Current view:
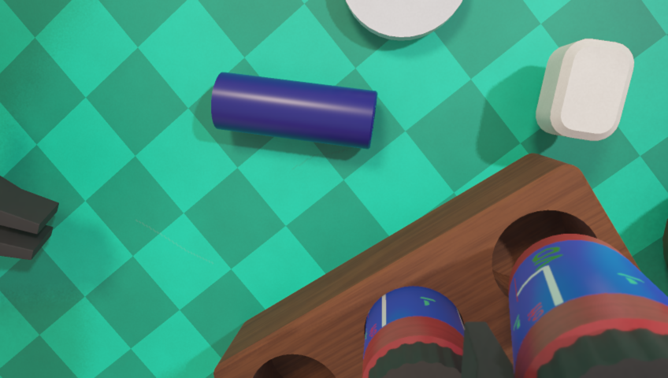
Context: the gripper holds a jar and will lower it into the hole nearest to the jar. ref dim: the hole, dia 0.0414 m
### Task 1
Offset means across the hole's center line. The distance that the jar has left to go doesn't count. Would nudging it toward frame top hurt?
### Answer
No
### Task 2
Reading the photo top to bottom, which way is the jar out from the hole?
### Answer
Toward the bottom
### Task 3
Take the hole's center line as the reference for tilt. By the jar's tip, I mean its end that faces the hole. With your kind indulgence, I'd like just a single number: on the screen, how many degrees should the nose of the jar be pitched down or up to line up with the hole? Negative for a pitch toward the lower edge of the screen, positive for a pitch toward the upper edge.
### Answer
+4°
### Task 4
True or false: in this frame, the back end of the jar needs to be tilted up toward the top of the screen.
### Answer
False
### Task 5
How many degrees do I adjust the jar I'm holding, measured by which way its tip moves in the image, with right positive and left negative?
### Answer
-13°
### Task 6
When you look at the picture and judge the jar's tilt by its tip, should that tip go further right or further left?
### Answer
The tip should go further left.
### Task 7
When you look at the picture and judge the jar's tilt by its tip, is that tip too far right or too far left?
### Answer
The tip is too far right.
